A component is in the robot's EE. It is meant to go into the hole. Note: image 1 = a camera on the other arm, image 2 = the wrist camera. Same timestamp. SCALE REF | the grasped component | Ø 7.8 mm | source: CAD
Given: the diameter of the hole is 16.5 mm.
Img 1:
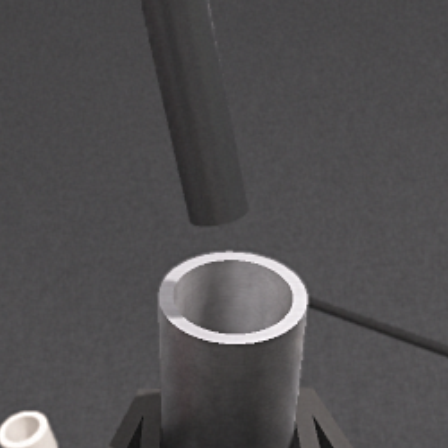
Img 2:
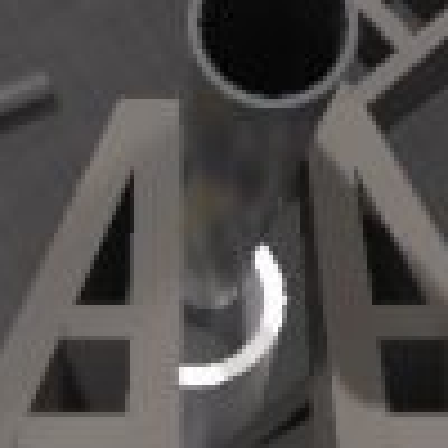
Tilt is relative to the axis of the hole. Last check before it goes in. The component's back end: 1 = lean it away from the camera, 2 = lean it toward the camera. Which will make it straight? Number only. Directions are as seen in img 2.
1

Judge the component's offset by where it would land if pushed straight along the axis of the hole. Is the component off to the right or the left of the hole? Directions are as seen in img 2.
It's off to the right.

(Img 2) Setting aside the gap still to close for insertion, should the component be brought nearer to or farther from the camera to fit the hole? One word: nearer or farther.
farther

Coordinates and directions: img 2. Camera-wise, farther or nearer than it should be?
Nearer
